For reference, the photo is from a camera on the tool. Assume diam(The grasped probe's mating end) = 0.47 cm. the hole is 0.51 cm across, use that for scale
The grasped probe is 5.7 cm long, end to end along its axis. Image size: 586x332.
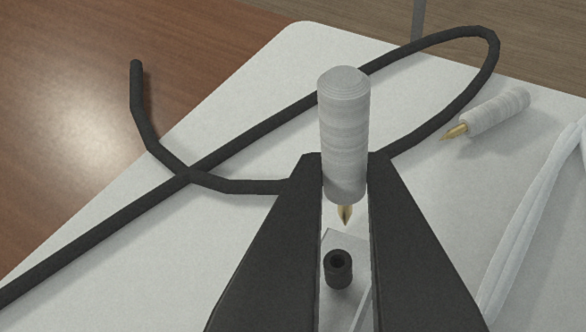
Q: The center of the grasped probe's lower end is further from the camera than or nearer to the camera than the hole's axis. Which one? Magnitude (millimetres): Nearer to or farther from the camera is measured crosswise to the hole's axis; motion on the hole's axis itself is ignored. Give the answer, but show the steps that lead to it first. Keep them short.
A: Tip at (345, 224), hole at (337, 261)
Gap along the axis ≈ 9.2 mm
Pushed straight in, it lands at (345, 240)
Its miss has a component of 20.4 px further from the camera
Scale that way ≈ 2.67 px/mm
Offset = 20.4 / 2.67 = 7.6 mm
Final answer: 7.6 mm further

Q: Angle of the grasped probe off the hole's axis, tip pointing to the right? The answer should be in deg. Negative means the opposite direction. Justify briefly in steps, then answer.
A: Tip at (345, 224)
50 mm back along its center line: (344, 99)
If it were straight, that would be at (339, 104)
The difference has a component of 4.6 px to the right
At about 4.3 px/mm, that's 4.6 / 4.3 = 1.1 mm
Its rear end leans asin(1.1 / 50) = 1° that way, so its tip points to the left
Final answer: -1

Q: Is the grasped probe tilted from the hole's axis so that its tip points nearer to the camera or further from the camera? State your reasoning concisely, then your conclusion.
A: Tip at (345, 224)
50 mm back along its center line: (344, 99)
If it were straight, that would be at (339, 104)
The difference has a component of 5.4 px further from the camera
At about 2.84 px/mm, that's 5.4 / 2.84 = 1.9 mm
Its rear end leans asin(1.9 / 50) = 2° that way, so its tip points nearer to the camera
Final answer: Nearer

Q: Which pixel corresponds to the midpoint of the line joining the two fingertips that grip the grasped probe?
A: (344, 156)

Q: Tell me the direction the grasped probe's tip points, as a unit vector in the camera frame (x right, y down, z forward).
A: [-0.01, 0.67, 0.74]
